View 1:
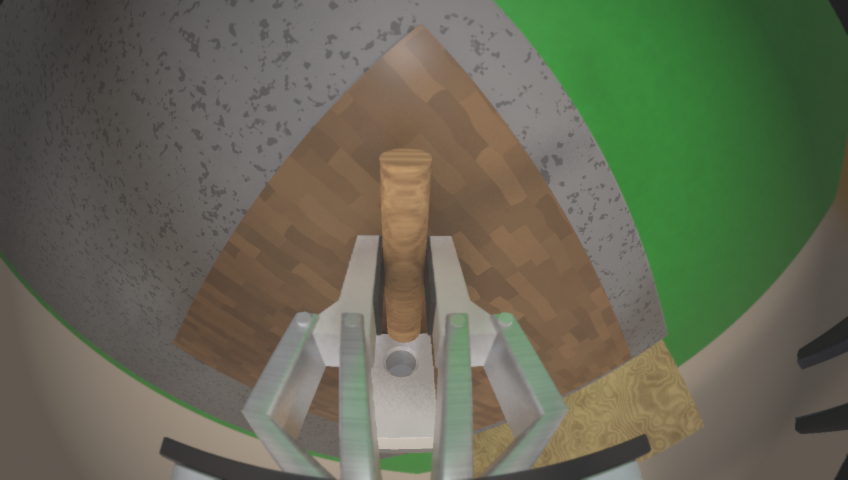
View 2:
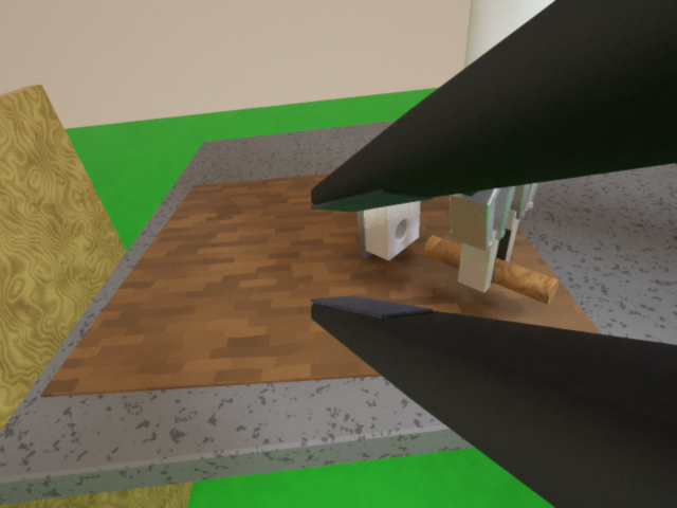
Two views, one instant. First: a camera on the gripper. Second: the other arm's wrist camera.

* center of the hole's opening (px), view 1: (400, 361)
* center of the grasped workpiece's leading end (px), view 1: (403, 329)
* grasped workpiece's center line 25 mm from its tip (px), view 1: (404, 297)
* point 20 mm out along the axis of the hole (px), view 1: (400, 342)
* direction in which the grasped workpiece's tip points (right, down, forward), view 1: [-0.03, 0.79, 0.61]
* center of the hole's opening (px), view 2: (402, 230)
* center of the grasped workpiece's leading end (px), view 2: (430, 245)
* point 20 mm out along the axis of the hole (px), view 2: (422, 238)
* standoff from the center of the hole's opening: 28 mm
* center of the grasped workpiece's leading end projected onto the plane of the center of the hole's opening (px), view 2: (401, 234)
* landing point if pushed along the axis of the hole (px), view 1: (403, 356)

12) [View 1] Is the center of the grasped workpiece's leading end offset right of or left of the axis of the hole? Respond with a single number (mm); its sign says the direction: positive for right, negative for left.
2

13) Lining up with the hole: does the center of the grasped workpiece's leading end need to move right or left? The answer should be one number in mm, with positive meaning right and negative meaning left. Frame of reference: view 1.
-2

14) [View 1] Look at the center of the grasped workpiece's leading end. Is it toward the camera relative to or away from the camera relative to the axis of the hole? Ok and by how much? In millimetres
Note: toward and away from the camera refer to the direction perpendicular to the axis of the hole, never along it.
3 mm away

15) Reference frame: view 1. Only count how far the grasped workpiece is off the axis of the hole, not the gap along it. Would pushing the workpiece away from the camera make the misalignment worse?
Yes
